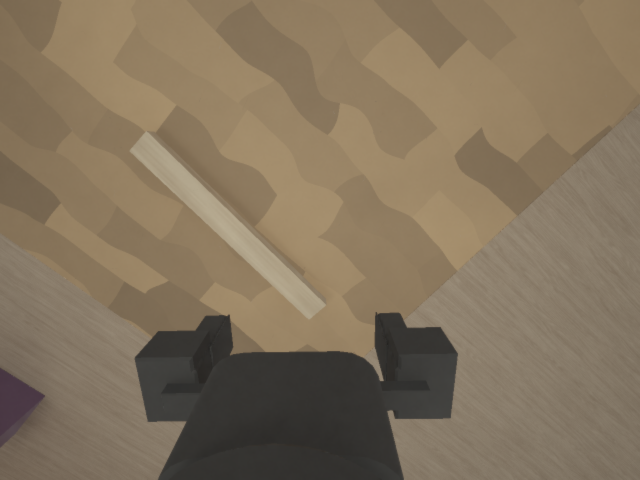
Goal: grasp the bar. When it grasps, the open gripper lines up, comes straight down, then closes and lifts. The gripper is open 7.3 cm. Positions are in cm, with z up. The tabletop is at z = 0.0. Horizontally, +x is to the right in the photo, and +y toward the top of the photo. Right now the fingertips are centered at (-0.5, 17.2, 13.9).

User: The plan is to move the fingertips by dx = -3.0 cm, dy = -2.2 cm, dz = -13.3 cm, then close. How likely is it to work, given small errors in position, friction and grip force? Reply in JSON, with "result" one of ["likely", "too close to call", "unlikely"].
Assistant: {"result": "likely"}

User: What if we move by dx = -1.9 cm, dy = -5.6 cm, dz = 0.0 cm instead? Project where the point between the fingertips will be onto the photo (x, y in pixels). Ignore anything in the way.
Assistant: (270, 418)

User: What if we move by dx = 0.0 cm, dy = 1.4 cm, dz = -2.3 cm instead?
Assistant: (305, 286)
